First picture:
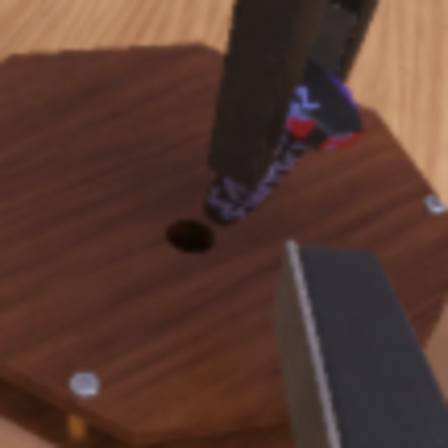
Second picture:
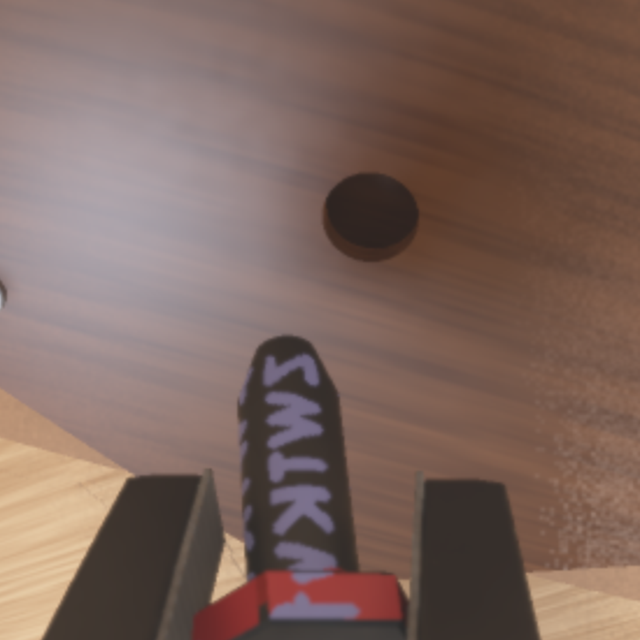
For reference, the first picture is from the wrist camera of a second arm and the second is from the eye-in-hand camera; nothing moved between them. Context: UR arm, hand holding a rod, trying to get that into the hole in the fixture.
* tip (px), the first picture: (217, 213)
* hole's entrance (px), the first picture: (190, 236)
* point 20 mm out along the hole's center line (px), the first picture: (202, 164)
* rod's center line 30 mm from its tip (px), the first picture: (302, 113)
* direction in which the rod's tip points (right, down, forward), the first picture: [-0.45, 0.60, 0.66]
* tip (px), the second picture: (285, 355)
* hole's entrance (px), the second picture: (370, 218)
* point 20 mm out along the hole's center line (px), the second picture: (354, 291)
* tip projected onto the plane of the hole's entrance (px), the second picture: (305, 288)
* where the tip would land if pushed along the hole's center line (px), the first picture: (206, 274)
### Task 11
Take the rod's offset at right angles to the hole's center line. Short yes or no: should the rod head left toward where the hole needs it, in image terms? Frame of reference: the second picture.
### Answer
No
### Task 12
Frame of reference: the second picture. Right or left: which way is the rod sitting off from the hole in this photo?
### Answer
left
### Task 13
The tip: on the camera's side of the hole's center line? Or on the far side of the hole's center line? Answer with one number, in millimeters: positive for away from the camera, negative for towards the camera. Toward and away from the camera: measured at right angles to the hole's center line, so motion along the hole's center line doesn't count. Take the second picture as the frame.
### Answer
11.1
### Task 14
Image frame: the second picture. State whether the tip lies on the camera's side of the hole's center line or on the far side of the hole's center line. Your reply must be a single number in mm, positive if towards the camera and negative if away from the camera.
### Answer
-11.1
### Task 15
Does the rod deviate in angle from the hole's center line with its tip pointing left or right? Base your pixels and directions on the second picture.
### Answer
left
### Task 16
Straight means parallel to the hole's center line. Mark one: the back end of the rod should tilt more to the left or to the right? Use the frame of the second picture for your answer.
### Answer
left
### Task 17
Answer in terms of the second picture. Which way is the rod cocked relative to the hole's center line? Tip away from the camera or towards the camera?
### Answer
towards
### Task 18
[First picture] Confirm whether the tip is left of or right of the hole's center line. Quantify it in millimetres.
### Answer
right, 4.8 mm
